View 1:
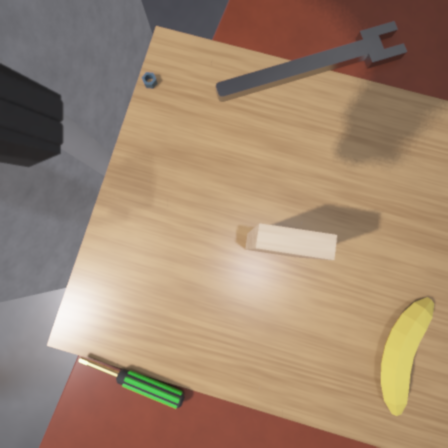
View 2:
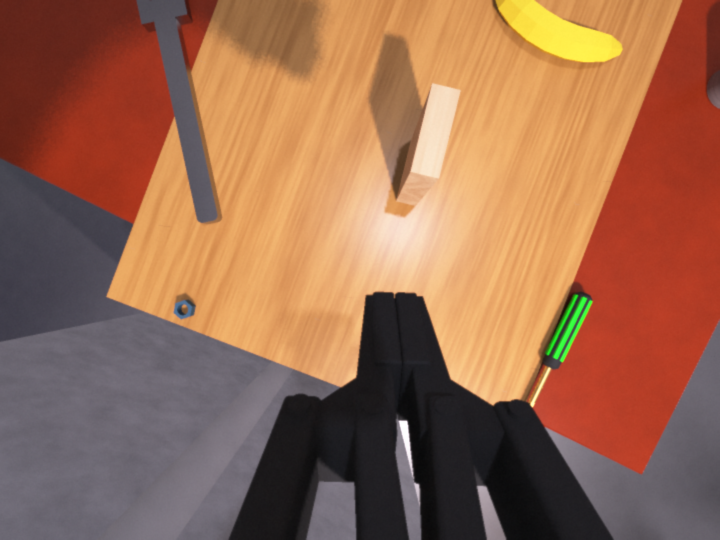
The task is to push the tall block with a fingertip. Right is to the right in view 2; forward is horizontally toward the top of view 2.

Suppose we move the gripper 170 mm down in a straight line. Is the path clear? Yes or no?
Yes
